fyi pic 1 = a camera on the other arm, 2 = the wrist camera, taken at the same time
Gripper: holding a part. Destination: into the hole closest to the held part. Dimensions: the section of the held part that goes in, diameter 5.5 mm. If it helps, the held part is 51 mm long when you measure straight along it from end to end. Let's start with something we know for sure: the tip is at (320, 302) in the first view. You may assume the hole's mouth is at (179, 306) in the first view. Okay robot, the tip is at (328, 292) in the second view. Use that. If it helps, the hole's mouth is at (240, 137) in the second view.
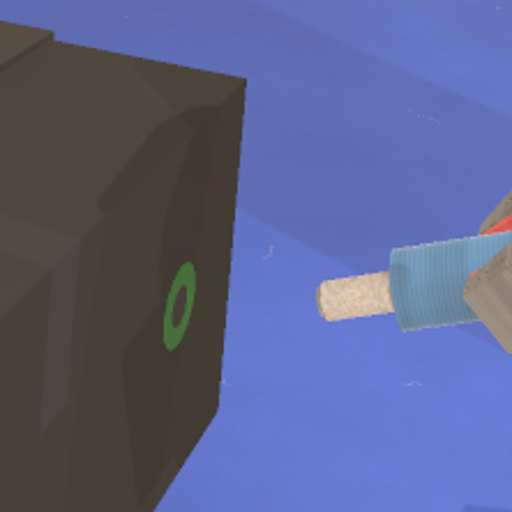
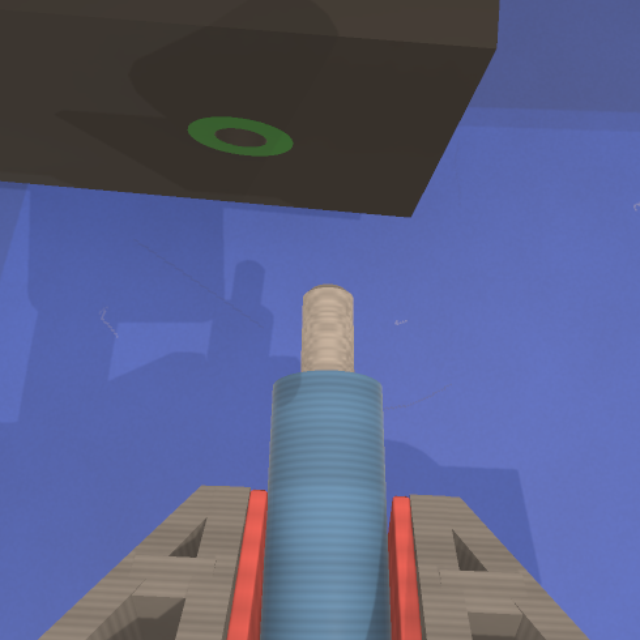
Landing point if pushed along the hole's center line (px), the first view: (207, 276)
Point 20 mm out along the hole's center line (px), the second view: (219, 313)
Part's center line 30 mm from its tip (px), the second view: (325, 601)
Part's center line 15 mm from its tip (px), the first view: (428, 286)
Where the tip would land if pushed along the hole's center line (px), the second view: (341, 149)
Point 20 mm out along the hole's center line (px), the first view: (324, 340)
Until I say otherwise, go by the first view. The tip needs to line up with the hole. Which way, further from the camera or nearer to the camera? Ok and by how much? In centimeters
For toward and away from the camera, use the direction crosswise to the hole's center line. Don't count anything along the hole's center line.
Nearer, 1.0 cm
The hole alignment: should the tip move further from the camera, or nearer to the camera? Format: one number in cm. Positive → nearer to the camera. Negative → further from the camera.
1.0
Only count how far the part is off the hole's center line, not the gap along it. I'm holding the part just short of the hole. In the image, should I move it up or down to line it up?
down
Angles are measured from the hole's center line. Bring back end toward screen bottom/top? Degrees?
Toward screen bottom, 20.4°
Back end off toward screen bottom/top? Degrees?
Toward screen top, 20.4°
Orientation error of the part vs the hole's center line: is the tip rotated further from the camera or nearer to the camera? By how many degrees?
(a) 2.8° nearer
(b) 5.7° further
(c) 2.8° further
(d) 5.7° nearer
b
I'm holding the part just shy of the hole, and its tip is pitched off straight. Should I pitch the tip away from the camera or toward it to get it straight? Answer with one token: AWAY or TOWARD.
TOWARD
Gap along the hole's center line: 1.6 cm
